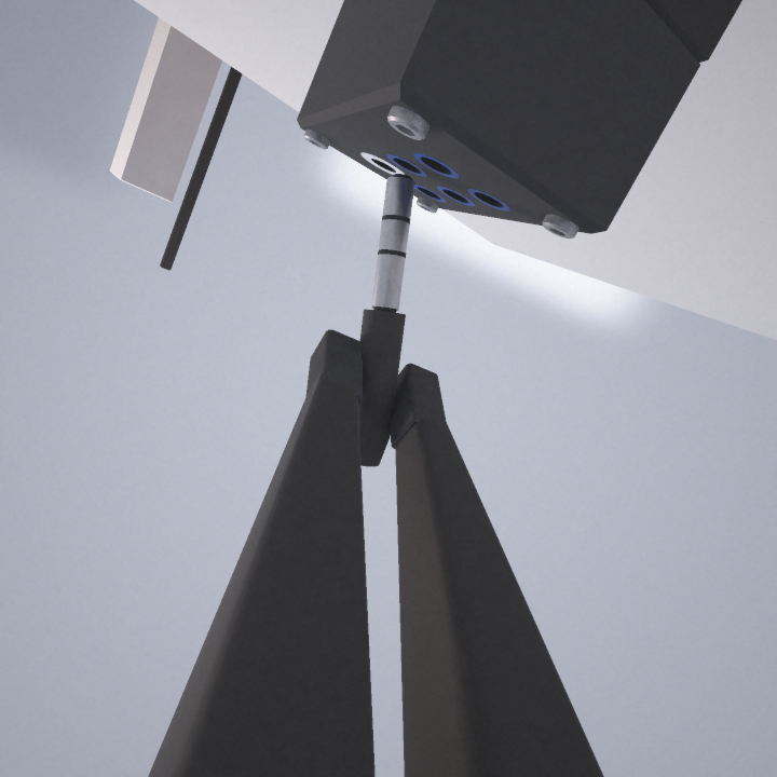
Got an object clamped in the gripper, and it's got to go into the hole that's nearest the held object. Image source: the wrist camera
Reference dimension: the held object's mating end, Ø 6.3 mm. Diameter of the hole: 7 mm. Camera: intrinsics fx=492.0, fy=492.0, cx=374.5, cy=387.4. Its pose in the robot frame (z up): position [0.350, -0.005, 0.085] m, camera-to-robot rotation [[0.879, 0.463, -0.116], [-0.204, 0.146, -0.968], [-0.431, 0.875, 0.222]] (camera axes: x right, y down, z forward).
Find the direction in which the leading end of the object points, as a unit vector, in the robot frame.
[-0.34, -0.07, -0.94]
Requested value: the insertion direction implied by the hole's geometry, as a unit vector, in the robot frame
[0.00, 0.00, -1.00]
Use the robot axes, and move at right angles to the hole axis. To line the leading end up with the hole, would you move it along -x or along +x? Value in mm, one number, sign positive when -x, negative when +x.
-0.1
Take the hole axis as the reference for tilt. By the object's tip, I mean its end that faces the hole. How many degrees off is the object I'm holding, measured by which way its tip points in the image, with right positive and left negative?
-18°
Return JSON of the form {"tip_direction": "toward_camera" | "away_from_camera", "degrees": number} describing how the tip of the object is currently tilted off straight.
{"tip_direction": "away_from_camera", "degrees": 9}
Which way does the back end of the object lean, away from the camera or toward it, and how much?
Toward the camera, 9 degrees.
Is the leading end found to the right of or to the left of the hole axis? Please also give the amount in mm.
Left, 0.1 mm
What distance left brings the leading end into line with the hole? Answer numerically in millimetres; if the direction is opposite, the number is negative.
-0.1
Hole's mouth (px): (407, 165)
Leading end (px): (401, 177)
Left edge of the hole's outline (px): (393, 158)
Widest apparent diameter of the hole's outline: 32 px
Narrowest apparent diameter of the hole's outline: 6 px
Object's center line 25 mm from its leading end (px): (387, 290)
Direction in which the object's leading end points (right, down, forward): [0.12, -0.99, -0.10]
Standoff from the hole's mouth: 2.7 mm
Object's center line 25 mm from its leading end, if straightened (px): (354, 280)
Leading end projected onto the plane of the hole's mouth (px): (406, 165)
